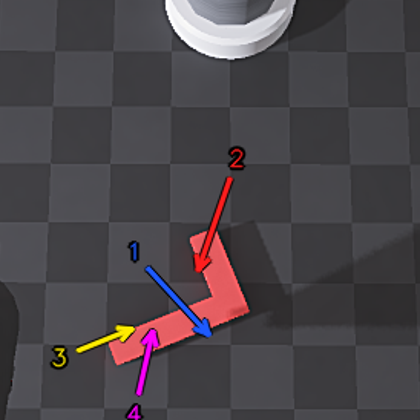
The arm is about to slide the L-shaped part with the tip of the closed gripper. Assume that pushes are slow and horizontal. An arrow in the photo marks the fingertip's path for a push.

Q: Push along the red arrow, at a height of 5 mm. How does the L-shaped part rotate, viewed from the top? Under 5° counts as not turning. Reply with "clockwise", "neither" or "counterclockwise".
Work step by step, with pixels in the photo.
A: The push goes from (229, 179) to (198, 269).
In the photo, it goes mostly down.
The center of mass is at (190, 306).
The push's line passes through the center of mass.
Pushing down, through the center of mass, slides it with almost no turn.
Answer: neither
